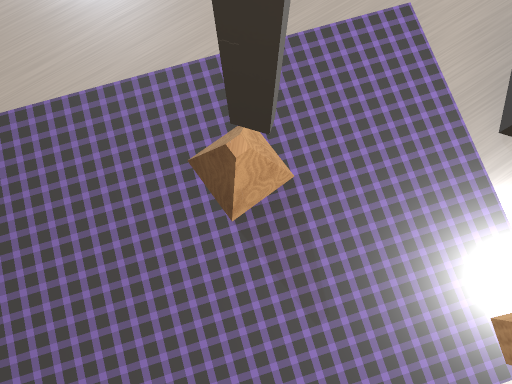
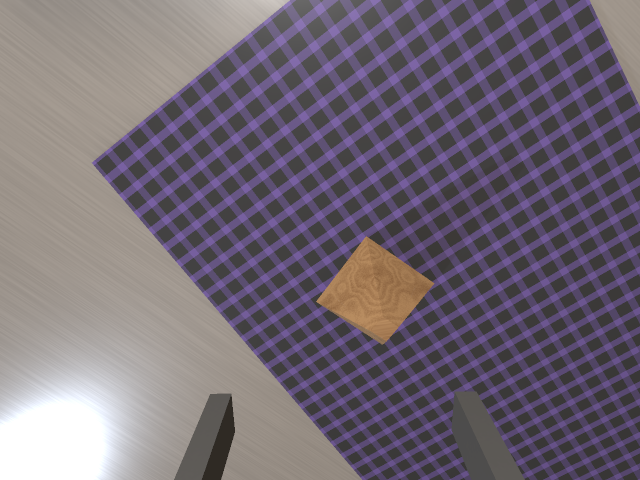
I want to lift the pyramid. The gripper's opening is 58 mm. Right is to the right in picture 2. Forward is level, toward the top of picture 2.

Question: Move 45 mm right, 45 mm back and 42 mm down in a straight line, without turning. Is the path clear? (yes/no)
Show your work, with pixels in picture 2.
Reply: Path of the gripper's tip: (342, 411) to (450, 433)
Height above the table: 101 mm to 59 mm
Nothing is in the way.
Answer: yes
